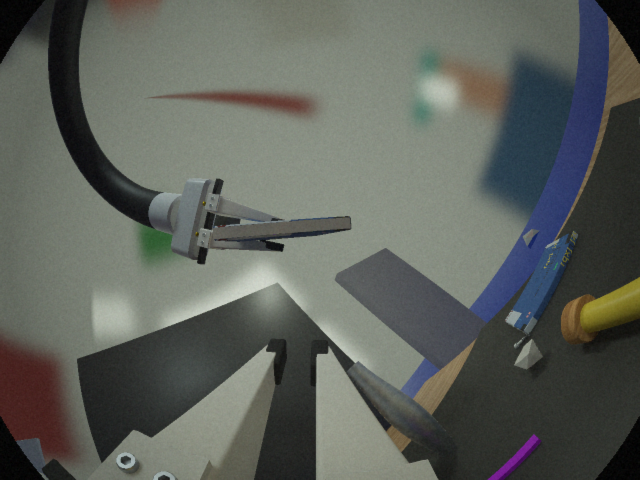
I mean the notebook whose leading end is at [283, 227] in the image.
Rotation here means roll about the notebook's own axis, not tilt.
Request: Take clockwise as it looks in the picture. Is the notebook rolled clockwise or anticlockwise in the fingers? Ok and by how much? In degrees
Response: 17 degrees anticlockwise
